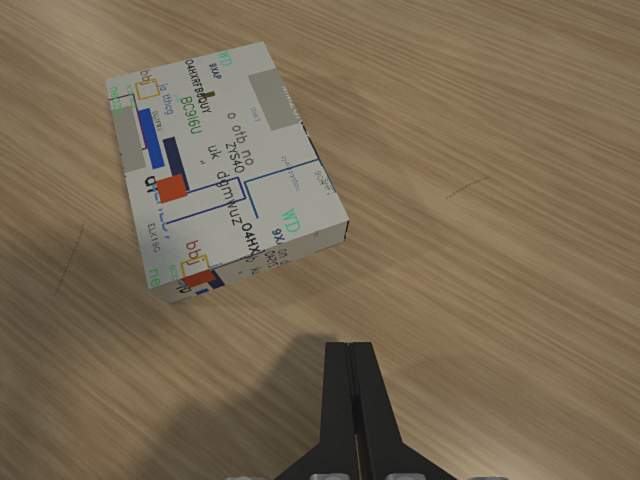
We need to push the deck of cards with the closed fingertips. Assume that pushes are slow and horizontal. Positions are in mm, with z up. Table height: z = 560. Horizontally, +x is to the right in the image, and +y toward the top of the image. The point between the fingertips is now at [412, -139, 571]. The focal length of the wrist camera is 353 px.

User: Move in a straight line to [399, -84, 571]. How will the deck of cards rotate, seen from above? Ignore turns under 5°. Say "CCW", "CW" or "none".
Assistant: CCW

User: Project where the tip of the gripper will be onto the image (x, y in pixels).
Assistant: [302, 190]

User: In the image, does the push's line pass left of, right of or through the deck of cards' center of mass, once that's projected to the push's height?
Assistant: Right of it

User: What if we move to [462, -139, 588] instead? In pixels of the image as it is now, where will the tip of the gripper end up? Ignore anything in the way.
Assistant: [564, 355]
